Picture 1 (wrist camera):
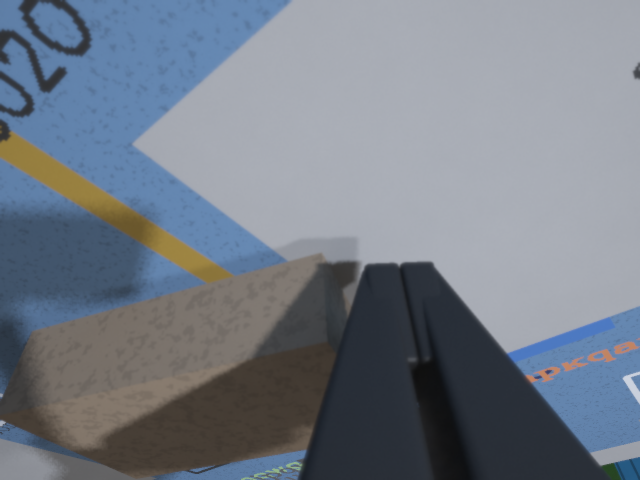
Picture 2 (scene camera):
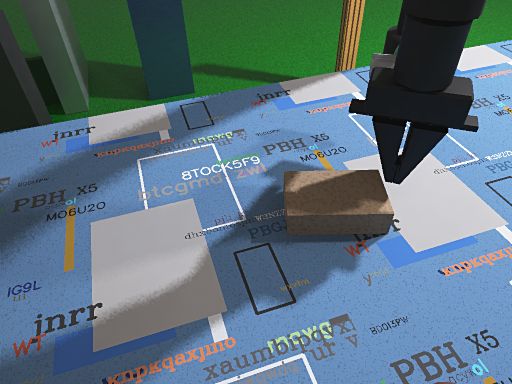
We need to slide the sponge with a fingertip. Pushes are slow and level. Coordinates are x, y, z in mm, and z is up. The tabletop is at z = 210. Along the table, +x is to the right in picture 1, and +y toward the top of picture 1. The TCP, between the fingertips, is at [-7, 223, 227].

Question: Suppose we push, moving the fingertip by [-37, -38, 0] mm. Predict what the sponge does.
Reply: It slides along with almost no turn.

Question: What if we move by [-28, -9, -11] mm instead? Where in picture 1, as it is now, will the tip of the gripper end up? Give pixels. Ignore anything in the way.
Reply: [282, 278]

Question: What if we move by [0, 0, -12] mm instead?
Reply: [387, 249]
